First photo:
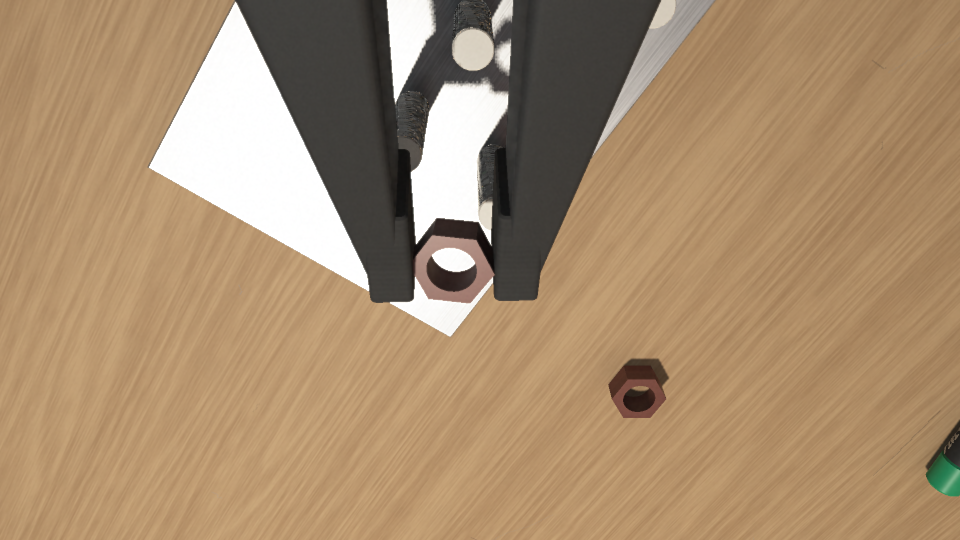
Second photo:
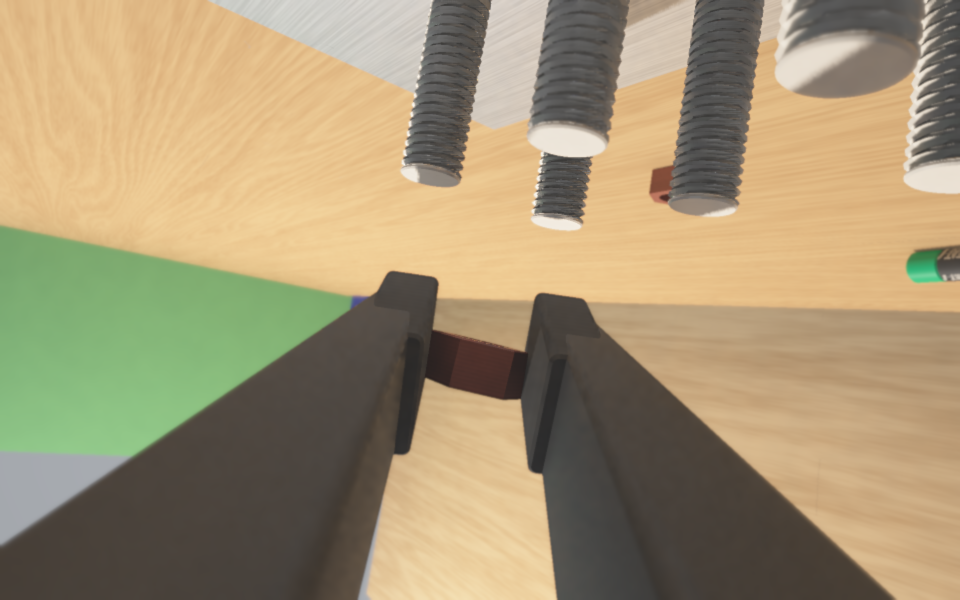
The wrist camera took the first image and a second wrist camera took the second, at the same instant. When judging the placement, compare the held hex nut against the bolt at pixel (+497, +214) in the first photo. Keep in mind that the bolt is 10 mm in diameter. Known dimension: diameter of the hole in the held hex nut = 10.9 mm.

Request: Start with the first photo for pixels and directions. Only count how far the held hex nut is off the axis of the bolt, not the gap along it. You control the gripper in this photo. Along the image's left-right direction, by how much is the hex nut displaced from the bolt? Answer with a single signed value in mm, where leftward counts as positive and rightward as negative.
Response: +10.1 mm

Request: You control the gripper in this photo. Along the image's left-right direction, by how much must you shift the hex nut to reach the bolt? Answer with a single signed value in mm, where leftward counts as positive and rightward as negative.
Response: -10.1 mm

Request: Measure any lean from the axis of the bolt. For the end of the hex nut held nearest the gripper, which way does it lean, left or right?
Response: left

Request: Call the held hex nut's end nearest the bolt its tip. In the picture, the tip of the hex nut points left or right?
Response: right

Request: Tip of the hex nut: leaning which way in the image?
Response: Right

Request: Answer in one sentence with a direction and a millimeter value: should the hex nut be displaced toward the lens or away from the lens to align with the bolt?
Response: It should be displaced 2.2 mm away from the lens.

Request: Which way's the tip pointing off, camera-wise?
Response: Toward the camera.

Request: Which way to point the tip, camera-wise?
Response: Away from the camera.
